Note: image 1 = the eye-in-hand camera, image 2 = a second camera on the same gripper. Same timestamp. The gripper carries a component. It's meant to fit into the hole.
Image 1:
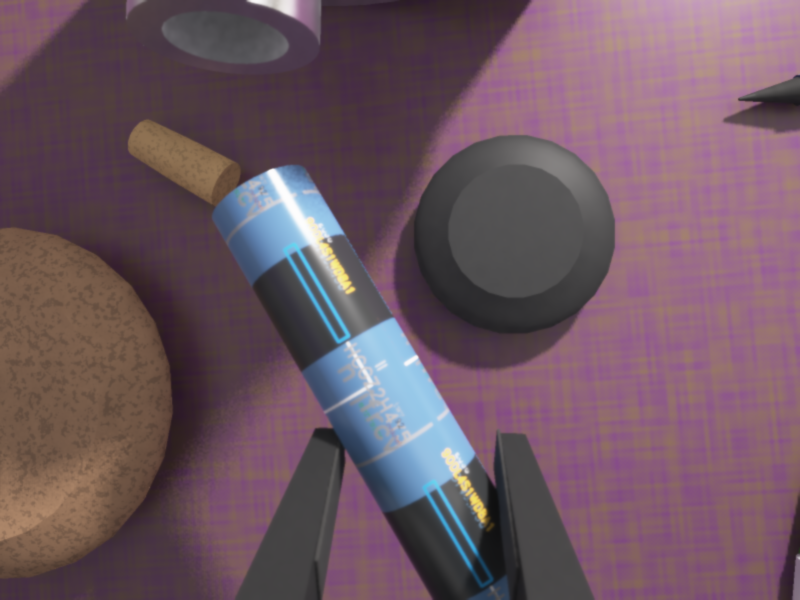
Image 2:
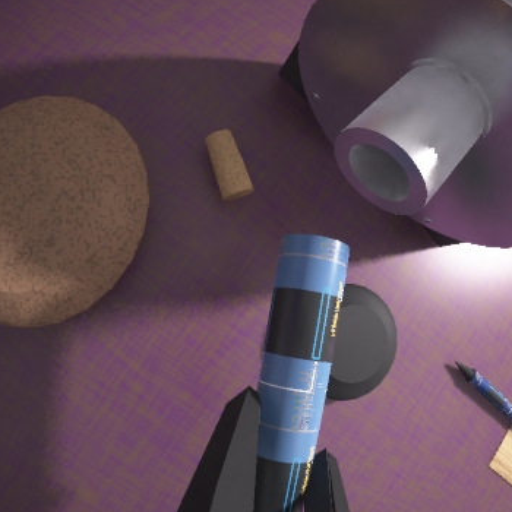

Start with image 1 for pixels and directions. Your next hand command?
Tilt the component's tail end 30° left and 13° to the far side, pivoting on its tip. Move the component 8.3 mm left and 13.3 mm to the near side. Then guide it straight in.
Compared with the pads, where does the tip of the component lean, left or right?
left
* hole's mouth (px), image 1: (226, 39)
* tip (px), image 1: (260, 195)
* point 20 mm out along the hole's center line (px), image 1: (224, 132)
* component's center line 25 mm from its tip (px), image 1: (313, 285)
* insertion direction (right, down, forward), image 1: [0.02, -1.00, 0.02]
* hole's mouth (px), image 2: (378, 173)
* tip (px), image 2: (315, 243)
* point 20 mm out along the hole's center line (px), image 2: (345, 209)
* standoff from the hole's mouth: 30.6 mm
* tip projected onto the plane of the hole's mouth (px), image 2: (364, 190)
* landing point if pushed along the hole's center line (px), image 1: (263, 67)
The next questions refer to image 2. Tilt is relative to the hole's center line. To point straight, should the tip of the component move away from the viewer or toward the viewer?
away
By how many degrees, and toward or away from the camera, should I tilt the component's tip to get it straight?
6 degrees, away from the camera.
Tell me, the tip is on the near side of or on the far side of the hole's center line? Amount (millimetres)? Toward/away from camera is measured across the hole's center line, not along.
15.6 mm to the far side
